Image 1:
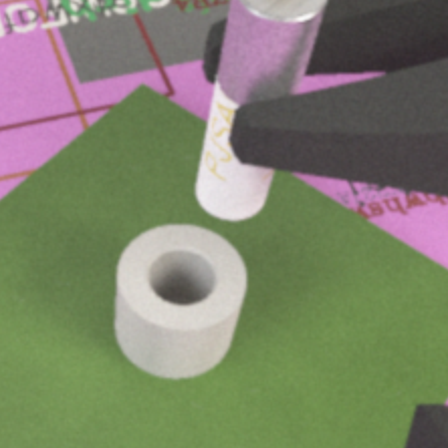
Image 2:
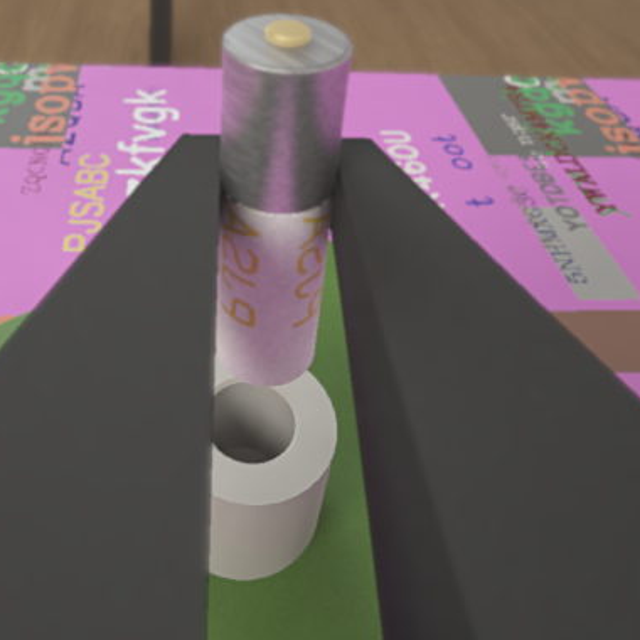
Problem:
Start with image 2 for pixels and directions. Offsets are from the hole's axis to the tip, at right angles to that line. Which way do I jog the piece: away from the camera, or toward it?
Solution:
away

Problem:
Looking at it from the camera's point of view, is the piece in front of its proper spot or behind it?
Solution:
front

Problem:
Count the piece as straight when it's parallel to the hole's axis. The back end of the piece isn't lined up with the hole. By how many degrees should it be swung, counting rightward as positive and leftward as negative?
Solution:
+2°

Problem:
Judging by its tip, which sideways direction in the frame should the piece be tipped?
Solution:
Left
